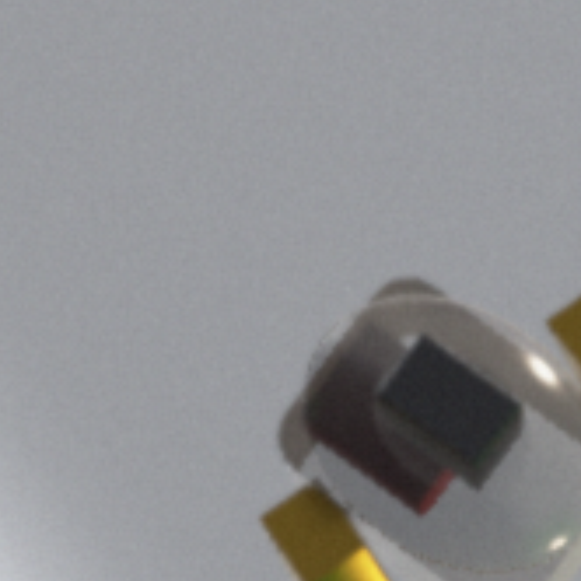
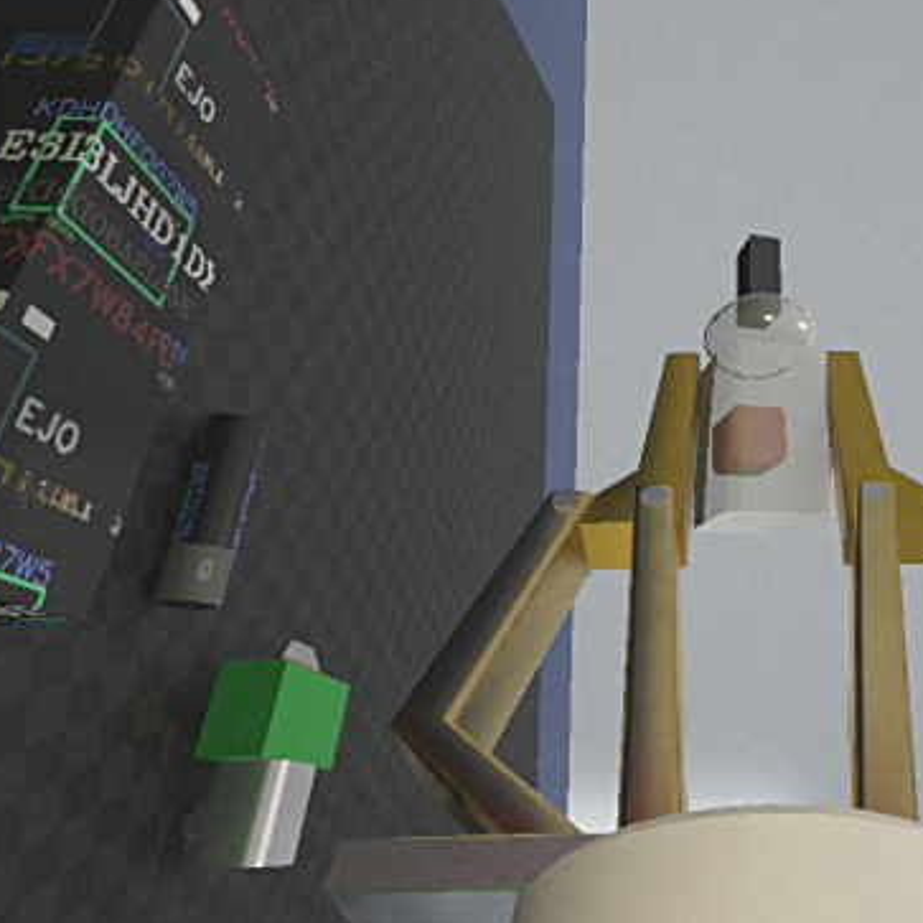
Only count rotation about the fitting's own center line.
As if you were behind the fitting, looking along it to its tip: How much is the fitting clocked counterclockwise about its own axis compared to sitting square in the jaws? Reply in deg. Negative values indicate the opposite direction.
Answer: -19
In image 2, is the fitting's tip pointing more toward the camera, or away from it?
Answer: Away
